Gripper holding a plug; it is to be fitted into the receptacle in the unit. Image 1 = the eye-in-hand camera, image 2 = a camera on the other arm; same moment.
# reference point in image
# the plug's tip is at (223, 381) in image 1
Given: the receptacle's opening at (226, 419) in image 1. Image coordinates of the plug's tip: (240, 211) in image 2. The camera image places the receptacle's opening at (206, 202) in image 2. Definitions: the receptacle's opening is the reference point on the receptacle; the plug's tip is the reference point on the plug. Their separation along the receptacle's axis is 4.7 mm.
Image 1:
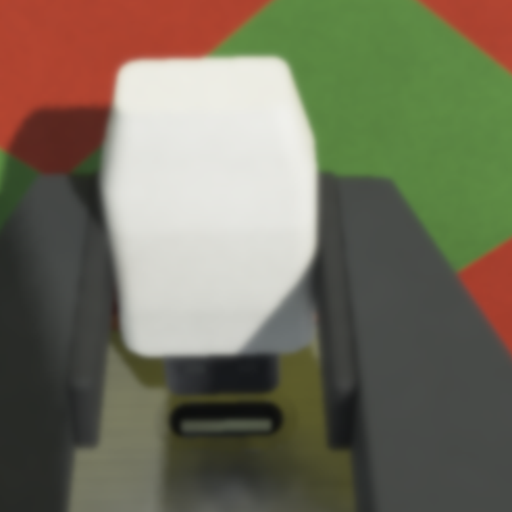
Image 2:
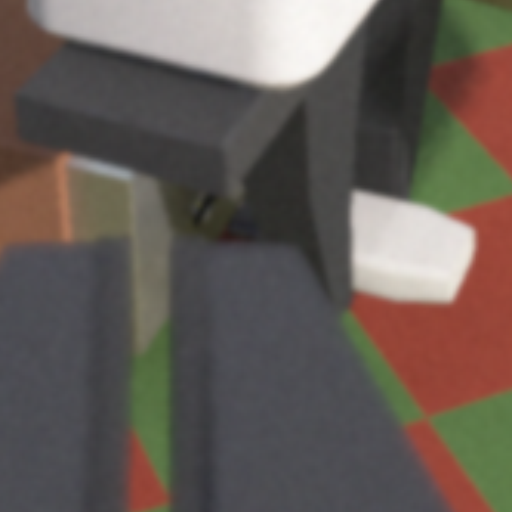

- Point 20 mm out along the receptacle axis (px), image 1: (213, 239)
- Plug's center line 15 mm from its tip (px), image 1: (213, 242)
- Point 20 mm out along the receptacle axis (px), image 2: (355, 239)
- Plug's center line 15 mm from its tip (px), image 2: (353, 238)
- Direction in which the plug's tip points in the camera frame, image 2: [-0.90, -0.14, 0.40]
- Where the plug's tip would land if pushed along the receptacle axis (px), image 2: (206, 203)
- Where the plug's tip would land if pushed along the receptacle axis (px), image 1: (225, 418)
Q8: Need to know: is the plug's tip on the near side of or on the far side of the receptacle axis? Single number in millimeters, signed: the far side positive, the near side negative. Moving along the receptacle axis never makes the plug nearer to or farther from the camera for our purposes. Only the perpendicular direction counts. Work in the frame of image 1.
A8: 0.0
